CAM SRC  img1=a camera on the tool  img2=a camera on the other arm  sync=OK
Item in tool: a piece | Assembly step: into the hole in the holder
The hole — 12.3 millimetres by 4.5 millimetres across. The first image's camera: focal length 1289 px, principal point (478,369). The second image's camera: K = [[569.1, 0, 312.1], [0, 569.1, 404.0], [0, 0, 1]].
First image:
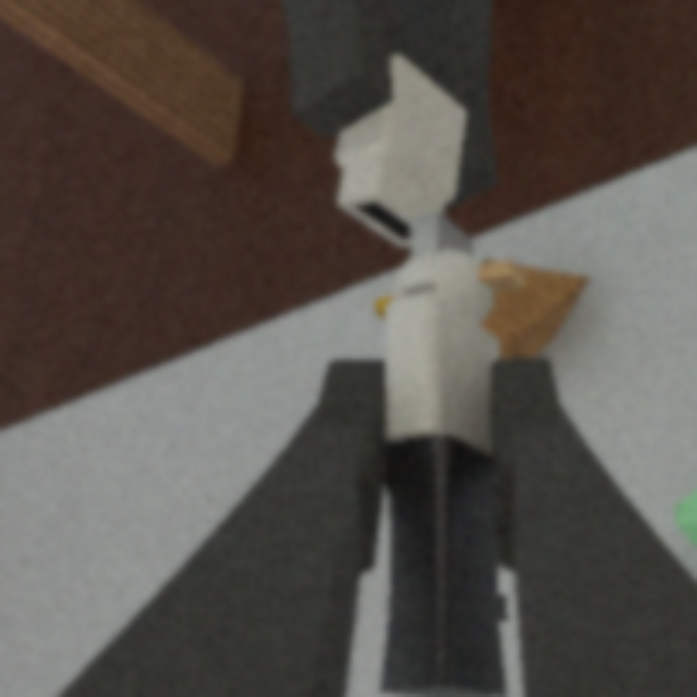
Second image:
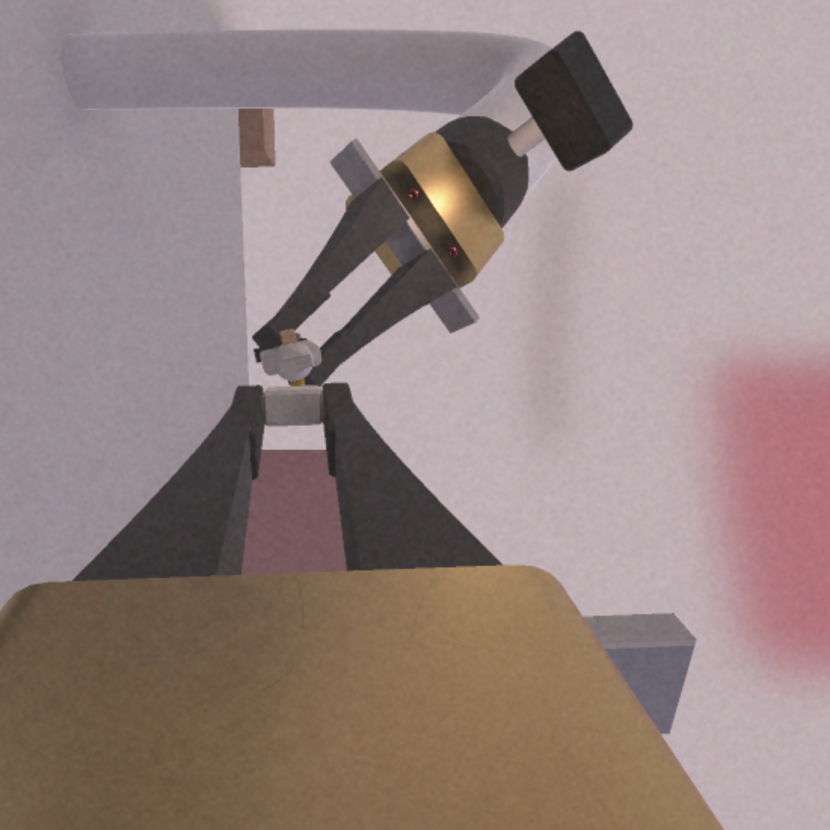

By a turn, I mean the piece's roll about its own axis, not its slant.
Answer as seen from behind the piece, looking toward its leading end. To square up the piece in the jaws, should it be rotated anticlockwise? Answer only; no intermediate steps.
No
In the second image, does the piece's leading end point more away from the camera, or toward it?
Toward
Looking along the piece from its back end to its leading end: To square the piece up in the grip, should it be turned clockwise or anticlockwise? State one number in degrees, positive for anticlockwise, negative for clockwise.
-27
